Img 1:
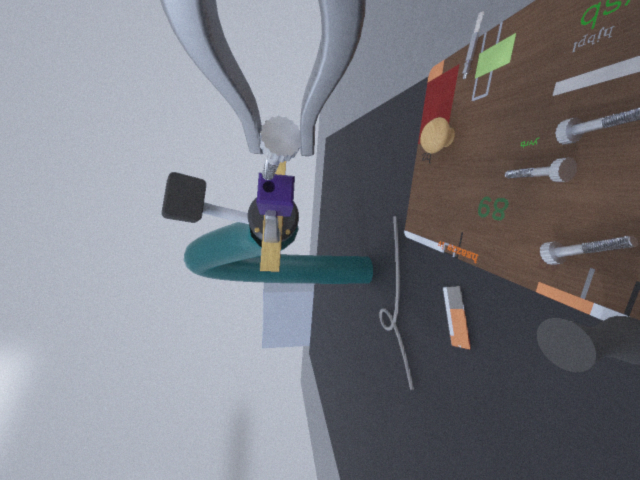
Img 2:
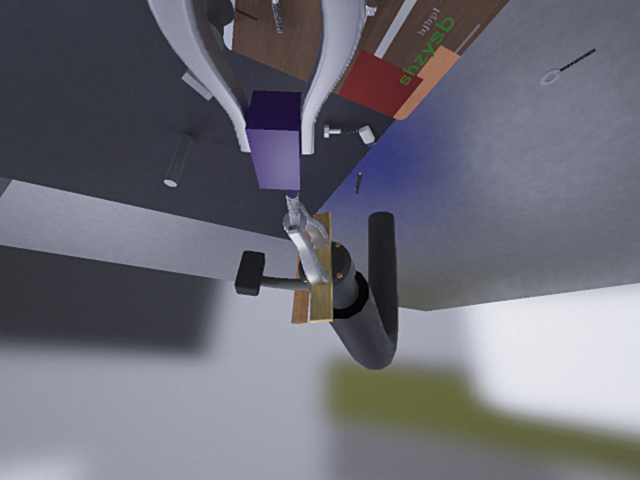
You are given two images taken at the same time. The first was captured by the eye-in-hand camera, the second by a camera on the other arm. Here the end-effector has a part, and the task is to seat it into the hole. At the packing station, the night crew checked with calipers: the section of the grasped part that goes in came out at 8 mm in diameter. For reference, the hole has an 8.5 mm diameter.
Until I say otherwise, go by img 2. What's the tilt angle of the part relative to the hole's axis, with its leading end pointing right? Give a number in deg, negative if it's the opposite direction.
-1
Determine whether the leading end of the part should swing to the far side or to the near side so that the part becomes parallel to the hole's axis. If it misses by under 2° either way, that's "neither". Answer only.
Far side
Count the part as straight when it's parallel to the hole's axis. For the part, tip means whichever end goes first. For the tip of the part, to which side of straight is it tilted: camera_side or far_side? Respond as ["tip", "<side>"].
["tip", "camera_side"]
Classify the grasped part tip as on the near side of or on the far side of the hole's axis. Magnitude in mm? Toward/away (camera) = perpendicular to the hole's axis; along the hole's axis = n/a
Near side, 1.3 mm
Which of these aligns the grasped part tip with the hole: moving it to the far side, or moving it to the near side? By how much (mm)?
Far side, 1.3 mm
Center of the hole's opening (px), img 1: [268, 186]
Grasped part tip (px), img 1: [268, 174]
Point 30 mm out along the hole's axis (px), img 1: [267, 170]
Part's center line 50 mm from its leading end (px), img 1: [281, 137]
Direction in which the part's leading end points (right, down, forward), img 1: [-0.29, 0.09, 0.95]
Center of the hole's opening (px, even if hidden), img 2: [283, 180]
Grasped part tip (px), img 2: [292, 193]
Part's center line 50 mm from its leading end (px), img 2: [295, 223]
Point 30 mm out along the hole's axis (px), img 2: [286, 209]
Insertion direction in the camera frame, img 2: [0.02, -0.45, -0.89]
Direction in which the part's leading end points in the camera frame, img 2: [0.02, -0.31, -0.95]
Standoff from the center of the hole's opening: 11.0 mm
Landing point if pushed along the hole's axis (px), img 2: [291, 181]
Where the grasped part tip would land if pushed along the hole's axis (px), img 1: [268, 180]
